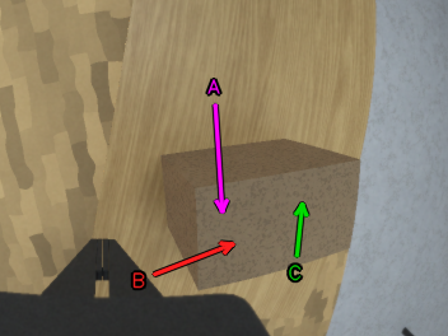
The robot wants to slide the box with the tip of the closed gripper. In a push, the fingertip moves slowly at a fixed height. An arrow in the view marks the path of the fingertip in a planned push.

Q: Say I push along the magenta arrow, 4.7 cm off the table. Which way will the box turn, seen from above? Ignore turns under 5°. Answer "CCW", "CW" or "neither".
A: CCW
